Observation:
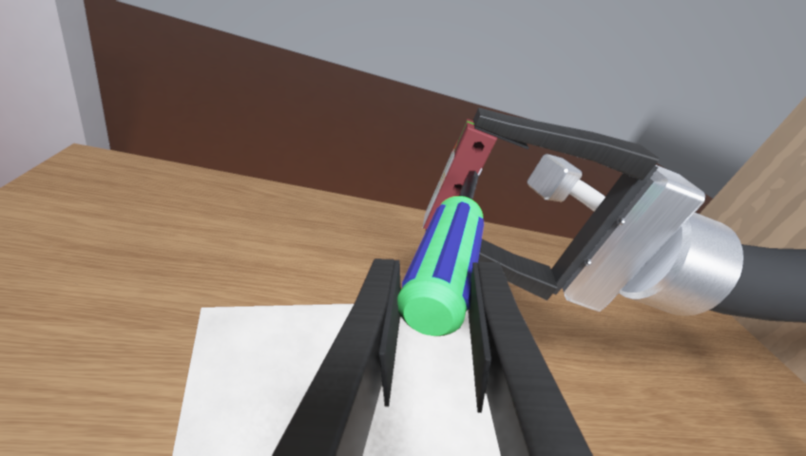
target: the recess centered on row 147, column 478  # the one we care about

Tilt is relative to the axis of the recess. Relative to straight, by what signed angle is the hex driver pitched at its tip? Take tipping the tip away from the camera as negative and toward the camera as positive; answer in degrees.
-5°

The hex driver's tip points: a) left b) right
b

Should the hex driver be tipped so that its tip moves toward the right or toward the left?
Its tip should move toward the left.

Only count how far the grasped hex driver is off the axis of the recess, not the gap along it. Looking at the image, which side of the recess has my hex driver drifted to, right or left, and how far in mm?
Left, 4.9 mm

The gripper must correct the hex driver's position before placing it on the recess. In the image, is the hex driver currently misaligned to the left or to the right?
To the left

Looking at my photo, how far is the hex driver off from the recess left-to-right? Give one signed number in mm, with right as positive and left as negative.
-4.9 mm

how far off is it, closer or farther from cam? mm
farther, 12.4 mm
